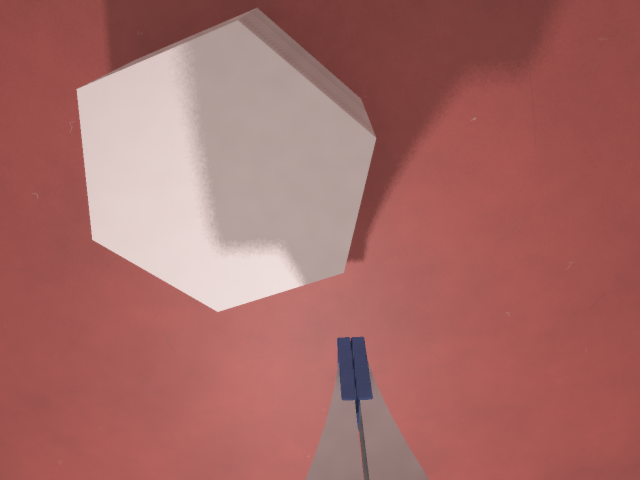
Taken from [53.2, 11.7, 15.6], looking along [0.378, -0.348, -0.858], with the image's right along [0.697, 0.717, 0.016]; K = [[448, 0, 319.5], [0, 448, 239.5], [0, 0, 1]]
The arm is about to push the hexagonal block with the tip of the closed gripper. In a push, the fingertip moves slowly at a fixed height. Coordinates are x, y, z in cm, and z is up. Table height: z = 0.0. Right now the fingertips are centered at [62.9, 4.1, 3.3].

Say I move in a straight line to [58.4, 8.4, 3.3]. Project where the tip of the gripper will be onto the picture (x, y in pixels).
[356, 202]

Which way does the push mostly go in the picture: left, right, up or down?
up

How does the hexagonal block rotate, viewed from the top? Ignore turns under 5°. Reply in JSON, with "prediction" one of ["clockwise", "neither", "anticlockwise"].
{"prediction": "anticlockwise"}
